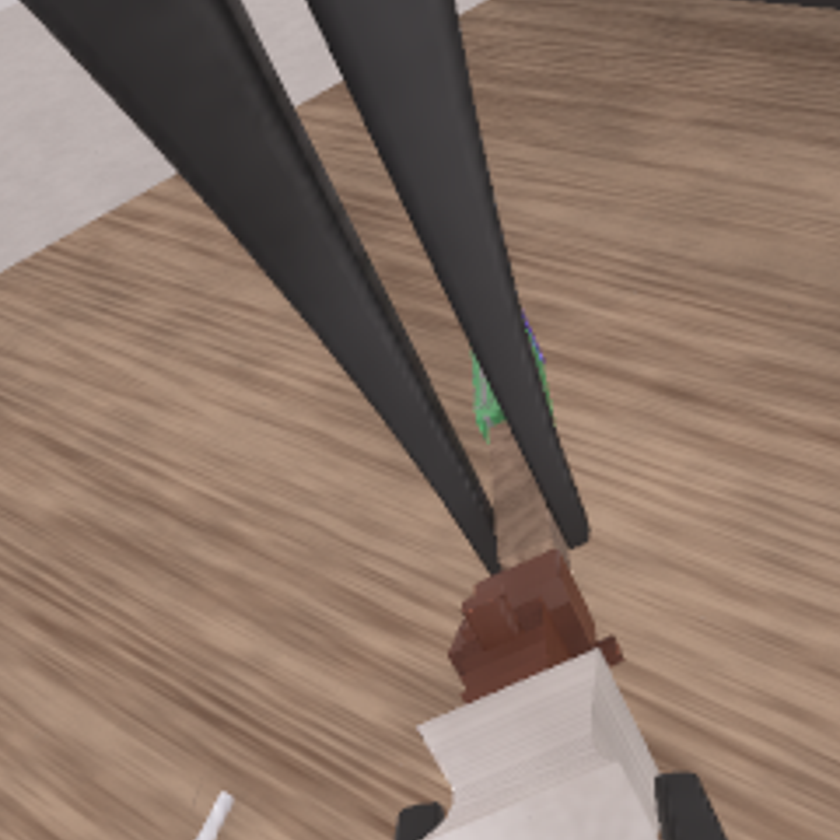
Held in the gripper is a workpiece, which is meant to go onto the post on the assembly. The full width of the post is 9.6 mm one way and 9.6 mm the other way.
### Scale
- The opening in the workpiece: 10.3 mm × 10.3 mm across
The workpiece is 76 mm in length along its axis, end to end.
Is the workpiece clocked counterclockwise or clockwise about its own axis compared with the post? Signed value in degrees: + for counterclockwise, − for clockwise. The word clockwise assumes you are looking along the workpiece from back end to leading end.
1

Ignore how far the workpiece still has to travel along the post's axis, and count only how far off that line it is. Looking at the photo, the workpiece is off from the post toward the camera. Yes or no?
Yes

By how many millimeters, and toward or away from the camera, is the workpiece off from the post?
5.2 mm toward the camera.

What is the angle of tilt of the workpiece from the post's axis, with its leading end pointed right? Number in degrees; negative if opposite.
1

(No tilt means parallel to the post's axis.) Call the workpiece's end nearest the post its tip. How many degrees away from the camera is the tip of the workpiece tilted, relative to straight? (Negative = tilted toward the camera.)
3°

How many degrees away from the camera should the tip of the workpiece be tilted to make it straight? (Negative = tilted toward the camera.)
-3°
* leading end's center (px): (534, 604)
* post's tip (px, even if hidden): (537, 579)
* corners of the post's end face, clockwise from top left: (514, 571), (545, 558), (559, 586), (528, 599)
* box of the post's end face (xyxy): [514, 558, 559, 599]
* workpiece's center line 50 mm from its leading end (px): (550, 772)
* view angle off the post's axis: 26 degrees
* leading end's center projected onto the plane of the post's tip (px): (528, 551)
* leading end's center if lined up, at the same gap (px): (544, 634)
